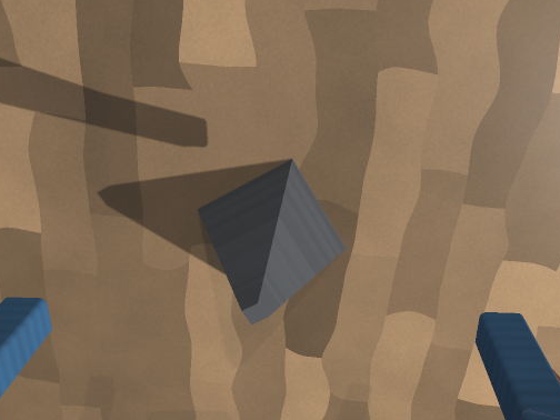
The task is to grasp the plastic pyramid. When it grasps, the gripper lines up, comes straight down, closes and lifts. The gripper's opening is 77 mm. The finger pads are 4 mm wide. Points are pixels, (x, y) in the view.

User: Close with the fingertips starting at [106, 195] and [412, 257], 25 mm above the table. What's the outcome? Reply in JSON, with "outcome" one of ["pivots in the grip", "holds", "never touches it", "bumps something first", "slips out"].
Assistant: {"outcome": "slips out"}
